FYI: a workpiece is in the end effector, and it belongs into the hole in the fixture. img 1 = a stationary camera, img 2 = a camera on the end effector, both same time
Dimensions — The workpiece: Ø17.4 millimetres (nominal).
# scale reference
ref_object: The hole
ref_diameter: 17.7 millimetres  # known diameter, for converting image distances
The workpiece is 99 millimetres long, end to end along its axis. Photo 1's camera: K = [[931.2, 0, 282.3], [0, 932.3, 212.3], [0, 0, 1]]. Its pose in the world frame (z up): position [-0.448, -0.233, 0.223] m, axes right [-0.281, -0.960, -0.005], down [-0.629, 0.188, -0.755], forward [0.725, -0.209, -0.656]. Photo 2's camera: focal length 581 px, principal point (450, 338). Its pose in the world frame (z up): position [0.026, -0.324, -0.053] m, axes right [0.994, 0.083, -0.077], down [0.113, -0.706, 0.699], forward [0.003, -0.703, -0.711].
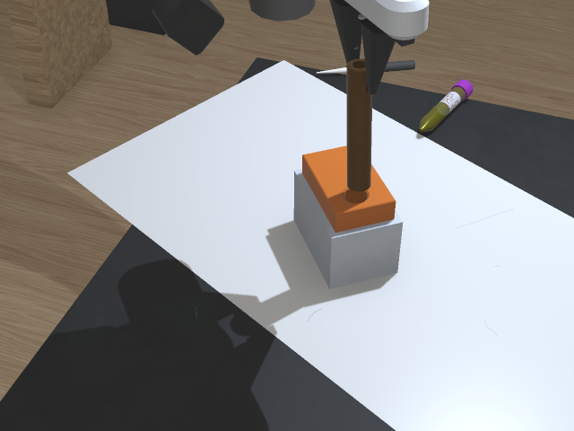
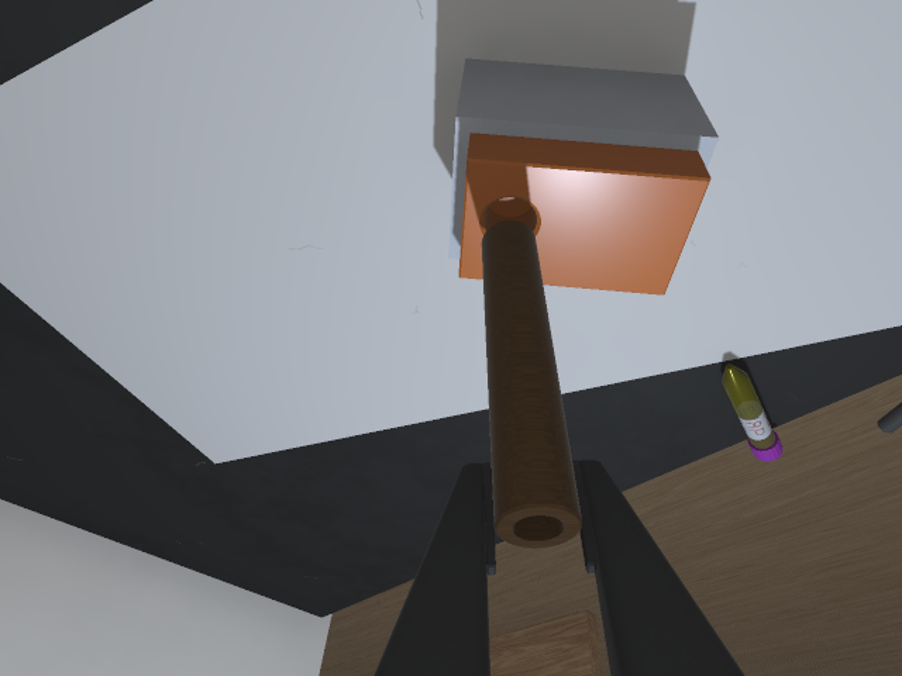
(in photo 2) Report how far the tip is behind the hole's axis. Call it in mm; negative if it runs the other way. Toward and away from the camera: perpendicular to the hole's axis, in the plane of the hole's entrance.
1.9
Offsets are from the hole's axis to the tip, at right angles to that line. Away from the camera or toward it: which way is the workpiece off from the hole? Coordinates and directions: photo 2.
away
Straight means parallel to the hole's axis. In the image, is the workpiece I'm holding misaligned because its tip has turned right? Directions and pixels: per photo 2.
No
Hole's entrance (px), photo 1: (355, 194)
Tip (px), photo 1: (358, 184)
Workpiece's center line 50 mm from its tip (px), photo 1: (359, 126)
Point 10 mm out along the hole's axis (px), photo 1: (356, 183)
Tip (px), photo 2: (508, 243)
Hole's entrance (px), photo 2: (510, 223)
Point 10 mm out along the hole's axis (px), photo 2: (509, 240)
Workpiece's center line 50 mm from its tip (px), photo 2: (520, 354)
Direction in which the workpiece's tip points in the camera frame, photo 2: [0.01, -0.69, 0.72]
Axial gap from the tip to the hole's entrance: 9.0 mm
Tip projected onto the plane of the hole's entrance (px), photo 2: (508, 227)
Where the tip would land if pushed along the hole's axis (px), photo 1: (358, 194)
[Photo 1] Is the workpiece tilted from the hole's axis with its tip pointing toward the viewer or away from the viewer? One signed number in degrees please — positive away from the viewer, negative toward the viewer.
-3
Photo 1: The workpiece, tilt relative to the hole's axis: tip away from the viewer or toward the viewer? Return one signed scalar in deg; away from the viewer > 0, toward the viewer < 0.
-3
